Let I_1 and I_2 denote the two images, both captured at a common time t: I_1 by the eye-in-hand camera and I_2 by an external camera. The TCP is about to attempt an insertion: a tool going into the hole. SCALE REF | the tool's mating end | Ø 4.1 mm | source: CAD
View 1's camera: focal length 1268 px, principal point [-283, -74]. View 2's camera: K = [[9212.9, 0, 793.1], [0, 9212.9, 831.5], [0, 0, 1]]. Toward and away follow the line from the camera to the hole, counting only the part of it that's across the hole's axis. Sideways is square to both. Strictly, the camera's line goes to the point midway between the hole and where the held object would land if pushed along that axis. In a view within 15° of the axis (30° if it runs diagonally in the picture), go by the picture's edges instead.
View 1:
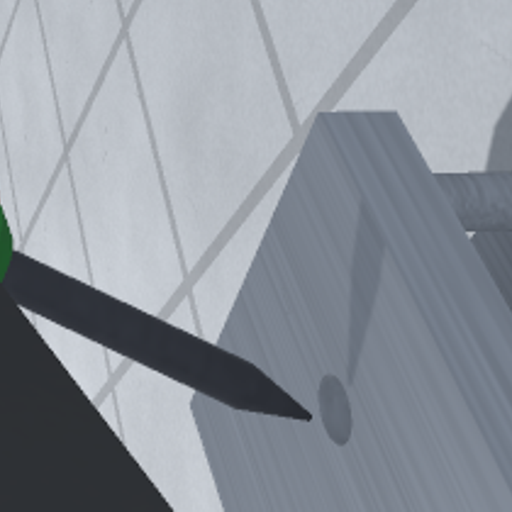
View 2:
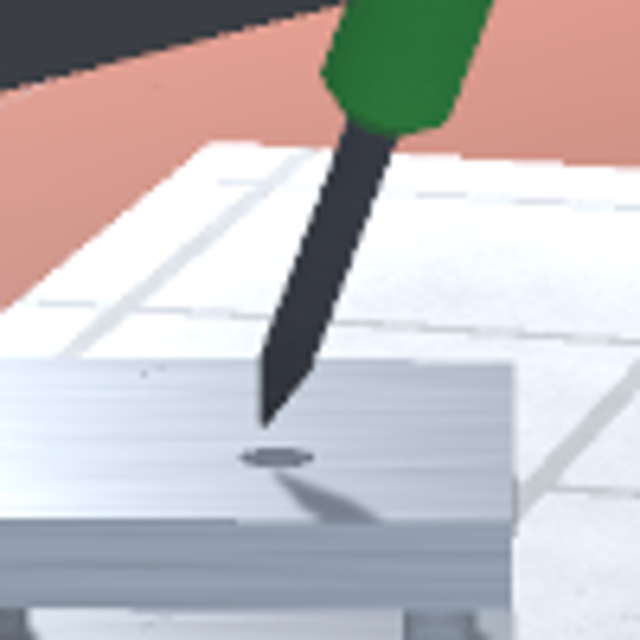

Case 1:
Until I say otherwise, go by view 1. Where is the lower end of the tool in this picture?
[310, 417]
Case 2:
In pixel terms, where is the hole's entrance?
[334, 409]
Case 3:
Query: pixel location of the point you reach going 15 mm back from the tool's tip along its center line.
[145, 339]
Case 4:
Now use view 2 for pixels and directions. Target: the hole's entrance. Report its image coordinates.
[276, 457]
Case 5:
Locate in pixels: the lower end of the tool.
[262, 425]
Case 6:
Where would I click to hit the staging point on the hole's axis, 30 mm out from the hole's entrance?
[275, 62]
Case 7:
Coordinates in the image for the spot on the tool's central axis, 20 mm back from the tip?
[343, 208]
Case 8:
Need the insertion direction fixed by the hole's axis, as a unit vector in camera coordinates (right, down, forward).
[-0.02, 0.95, 0.30]
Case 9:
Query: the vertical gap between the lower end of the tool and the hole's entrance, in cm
0.26
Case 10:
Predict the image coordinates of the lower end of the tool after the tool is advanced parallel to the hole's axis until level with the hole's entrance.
[262, 459]
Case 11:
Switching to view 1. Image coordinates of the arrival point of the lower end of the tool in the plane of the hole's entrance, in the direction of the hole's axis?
[341, 417]
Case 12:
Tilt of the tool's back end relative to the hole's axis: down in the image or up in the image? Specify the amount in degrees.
25 degrees up
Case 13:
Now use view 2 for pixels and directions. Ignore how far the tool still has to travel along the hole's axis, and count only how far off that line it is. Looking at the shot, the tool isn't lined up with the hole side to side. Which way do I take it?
Right
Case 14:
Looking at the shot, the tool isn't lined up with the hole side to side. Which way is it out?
Left
